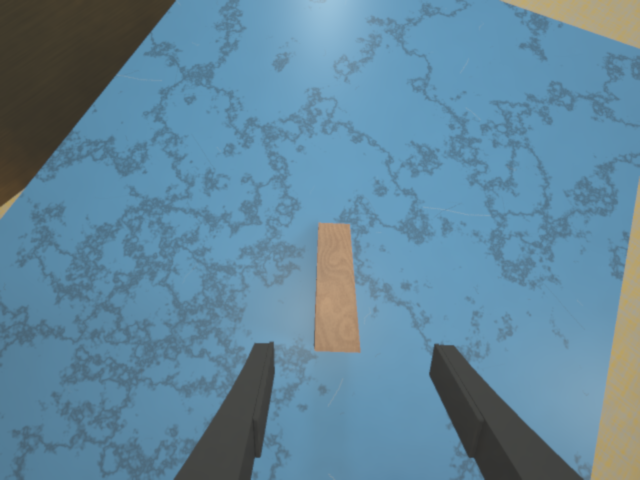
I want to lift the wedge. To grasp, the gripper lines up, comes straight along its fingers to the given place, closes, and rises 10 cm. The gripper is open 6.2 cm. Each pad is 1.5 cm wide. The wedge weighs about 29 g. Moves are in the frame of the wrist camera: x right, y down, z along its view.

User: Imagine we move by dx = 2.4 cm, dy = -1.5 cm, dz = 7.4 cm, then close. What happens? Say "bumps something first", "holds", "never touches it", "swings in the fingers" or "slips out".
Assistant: bumps something first

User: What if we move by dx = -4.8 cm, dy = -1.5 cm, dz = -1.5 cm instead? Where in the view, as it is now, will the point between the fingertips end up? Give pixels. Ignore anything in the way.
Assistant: (219, 330)

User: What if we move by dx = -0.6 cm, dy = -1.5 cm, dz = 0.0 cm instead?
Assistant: (337, 320)
